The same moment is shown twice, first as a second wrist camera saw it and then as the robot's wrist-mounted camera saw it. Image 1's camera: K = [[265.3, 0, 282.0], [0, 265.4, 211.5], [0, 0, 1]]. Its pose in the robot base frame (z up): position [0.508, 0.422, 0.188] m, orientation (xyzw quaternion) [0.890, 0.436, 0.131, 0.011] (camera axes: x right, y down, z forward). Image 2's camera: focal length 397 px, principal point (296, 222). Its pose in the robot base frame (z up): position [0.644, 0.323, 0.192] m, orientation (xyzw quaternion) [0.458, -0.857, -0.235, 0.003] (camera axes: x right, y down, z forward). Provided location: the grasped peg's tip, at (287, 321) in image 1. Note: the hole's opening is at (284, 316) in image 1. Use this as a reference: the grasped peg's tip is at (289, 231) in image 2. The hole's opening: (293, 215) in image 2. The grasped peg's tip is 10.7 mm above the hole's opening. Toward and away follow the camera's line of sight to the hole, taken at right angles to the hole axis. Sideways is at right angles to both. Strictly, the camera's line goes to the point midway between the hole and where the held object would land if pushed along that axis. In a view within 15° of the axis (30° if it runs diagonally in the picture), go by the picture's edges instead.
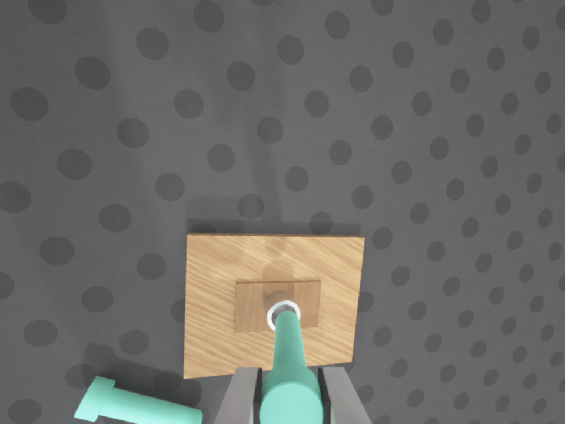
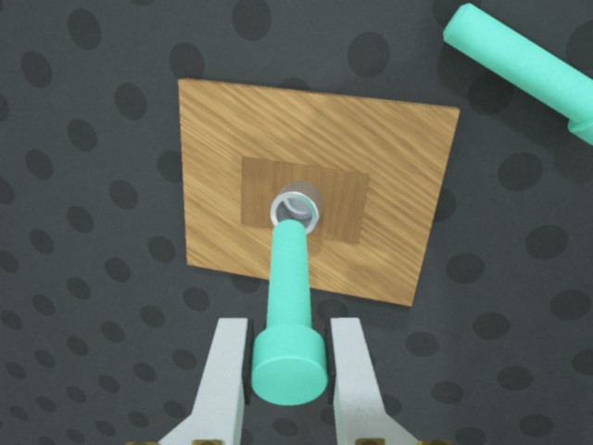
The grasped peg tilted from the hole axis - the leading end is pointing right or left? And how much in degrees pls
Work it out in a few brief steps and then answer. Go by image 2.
Leading end at (289, 231)
50 mm back along its center line: (289, 313)
If it were straight, that would be at (255, 295)
The difference has a component of 38.4 px right
At about 2.96 px/mm, that's 38.4 / 2.96 = 13.0 mm
Its tail end leans asin(13.0 / 50) = 15° that way, so its leading end points left
Answer: 15 degrees left
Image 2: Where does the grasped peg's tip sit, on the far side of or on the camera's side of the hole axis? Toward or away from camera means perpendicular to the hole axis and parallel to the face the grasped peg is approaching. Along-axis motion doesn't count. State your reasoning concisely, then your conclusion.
Image 2: leading end at (289, 231), hole at (293, 215)
Image 1: leading end at (287, 321), hole at (284, 316)
Let g be the gap along the axis, d the offset away from image 2's camera, and s the offset to the right in image 2
s ≈ 1.8 mm
In image 2 it looks 7.2 mm out along the axis: 0.45 g + 0.9 d - 0.01 s = 7.2
In image 1 it looks 3.0 mm out along the axis: 0.53 g - 0.57 d - 0.63 s = 3.0
Solving: g = 10.7 mm, d = 2.7 mm
Answer: far side
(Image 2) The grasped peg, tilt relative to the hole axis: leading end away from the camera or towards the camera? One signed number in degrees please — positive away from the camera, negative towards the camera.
-2
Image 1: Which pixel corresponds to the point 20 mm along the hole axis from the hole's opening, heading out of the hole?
(291, 334)
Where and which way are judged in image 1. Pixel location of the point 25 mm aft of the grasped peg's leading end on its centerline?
(288, 340)
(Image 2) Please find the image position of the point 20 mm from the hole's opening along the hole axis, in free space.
(283, 233)
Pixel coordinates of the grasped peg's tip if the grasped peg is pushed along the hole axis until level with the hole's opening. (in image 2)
(294, 221)
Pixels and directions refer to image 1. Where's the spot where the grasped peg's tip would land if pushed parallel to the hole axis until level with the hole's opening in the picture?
(283, 312)
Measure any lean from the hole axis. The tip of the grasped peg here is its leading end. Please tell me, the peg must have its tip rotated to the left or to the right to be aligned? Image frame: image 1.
To the left.
